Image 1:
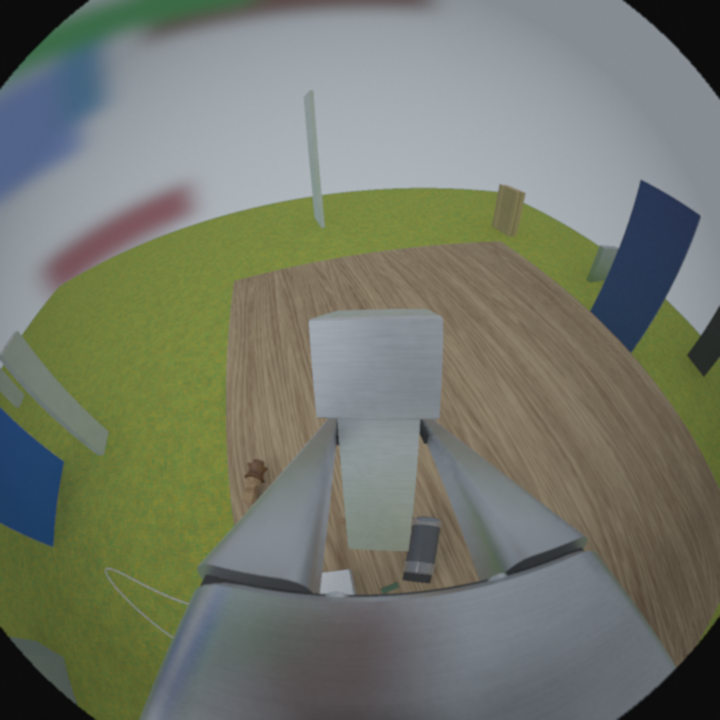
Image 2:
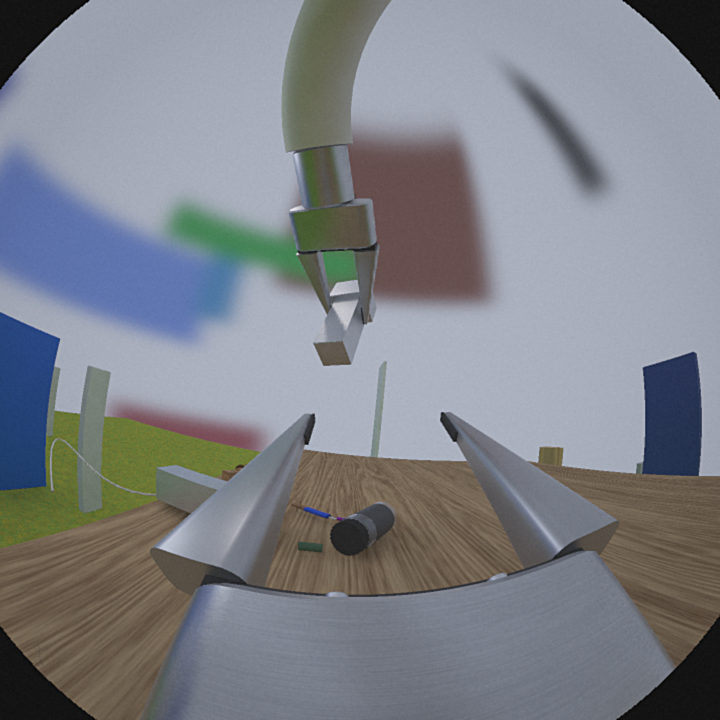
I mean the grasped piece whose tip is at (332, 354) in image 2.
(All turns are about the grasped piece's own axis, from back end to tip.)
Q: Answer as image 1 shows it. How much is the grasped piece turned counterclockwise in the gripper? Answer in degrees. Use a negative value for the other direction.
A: -8

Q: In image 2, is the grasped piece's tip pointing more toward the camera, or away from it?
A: Toward

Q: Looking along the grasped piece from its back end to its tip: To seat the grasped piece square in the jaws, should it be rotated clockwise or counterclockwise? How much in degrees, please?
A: Counterclockwise, 8°

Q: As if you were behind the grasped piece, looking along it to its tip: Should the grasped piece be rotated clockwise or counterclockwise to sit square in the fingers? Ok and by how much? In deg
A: Counterclockwise, 8°
